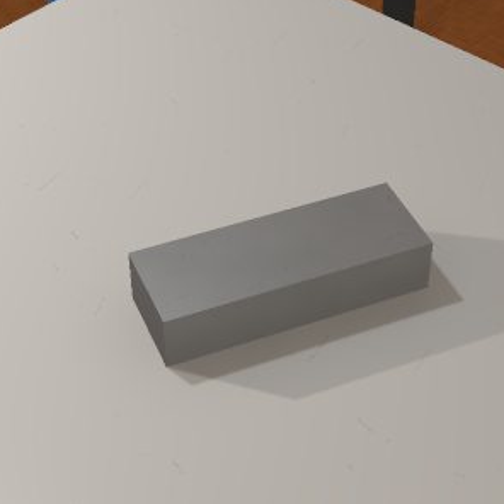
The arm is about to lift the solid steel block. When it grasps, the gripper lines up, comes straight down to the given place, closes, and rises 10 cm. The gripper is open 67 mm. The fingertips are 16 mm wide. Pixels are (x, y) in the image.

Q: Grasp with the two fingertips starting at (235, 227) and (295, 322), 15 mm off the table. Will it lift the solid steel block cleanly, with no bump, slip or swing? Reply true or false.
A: true
